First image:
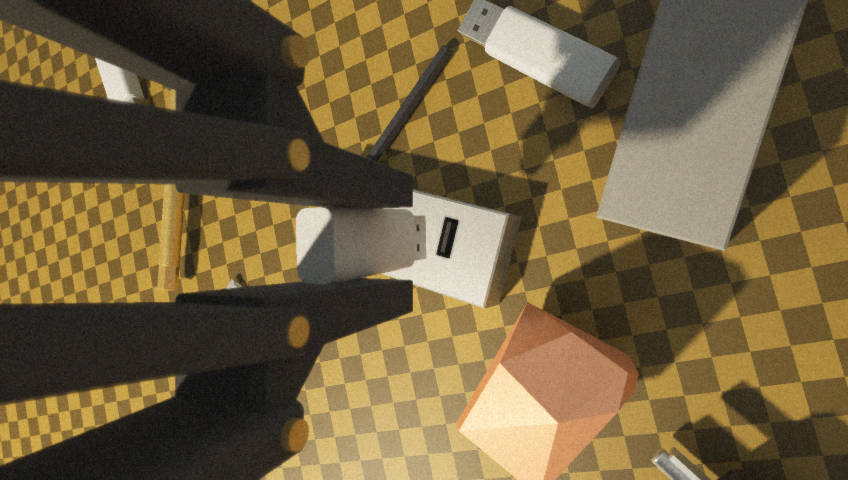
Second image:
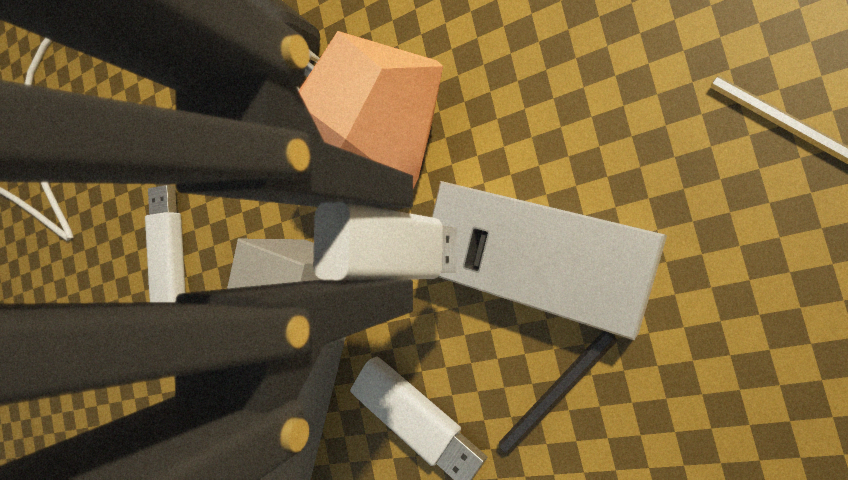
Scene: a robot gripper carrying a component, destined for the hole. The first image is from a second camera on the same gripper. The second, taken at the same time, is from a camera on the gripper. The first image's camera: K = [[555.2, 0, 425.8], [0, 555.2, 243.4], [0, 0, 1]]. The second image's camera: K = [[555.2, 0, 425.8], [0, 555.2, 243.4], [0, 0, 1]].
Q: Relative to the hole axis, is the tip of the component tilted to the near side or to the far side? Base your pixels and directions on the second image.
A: near side
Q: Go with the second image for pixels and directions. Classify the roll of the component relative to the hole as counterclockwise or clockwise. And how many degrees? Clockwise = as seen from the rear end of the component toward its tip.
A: 15 degrees counterclockwise
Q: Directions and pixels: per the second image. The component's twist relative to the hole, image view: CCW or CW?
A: CCW
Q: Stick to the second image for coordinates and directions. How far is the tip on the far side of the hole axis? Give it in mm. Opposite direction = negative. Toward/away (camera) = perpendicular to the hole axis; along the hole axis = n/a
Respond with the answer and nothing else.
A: 0.1
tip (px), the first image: (418, 237)
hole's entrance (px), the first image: (447, 237)
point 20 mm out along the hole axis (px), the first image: (417, 236)
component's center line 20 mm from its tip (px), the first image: (385, 240)
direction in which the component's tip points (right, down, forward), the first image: [0.39, -0.05, 0.92]
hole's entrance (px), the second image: (476, 249)
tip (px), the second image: (449, 250)
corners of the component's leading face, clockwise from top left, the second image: (442, 228), (457, 227), (456, 272), (441, 272)
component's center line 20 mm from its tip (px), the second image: (411, 247)
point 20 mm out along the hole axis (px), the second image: (449, 250)
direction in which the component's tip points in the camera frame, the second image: [0.49, 0.05, 0.87]
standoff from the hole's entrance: 19.6 mm
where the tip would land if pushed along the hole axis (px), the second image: (475, 249)
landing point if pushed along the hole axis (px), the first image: (447, 237)
